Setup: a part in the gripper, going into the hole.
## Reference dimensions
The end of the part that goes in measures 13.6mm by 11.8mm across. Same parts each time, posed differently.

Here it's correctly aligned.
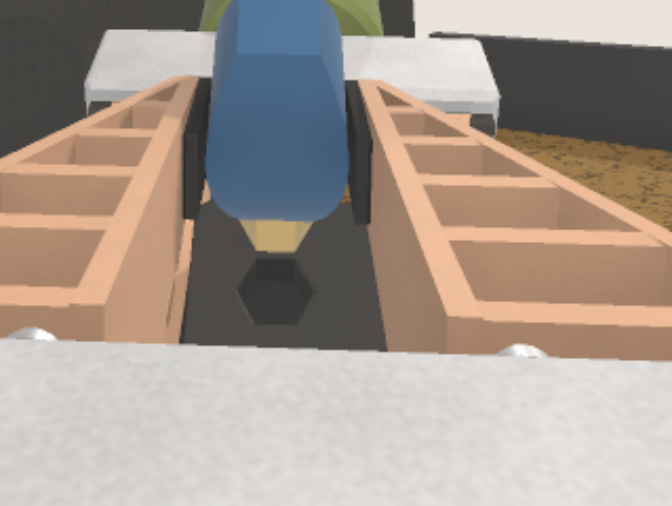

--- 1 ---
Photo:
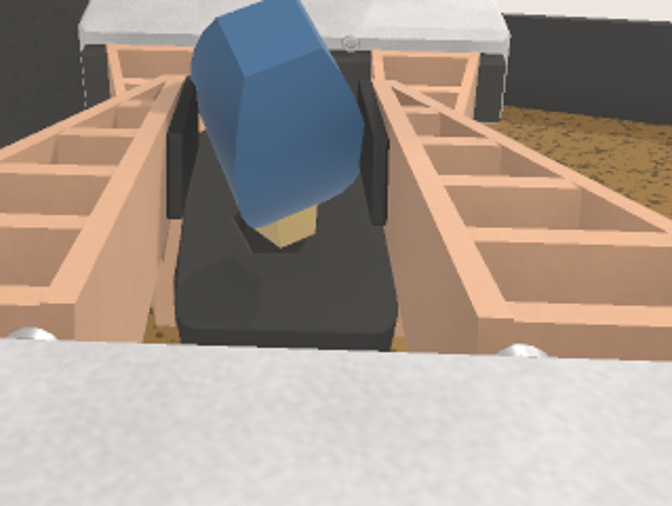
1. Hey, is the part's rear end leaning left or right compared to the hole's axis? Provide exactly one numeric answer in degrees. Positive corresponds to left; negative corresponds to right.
2.6
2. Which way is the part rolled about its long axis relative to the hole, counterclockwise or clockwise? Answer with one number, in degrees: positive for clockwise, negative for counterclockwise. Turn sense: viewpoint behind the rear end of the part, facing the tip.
-23.7
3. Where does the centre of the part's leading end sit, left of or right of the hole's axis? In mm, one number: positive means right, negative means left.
2
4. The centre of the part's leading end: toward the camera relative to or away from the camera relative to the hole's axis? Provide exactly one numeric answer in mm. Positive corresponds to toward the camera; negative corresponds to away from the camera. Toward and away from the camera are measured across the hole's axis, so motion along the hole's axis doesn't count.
3
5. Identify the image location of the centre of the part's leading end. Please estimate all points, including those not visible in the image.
(285, 213)
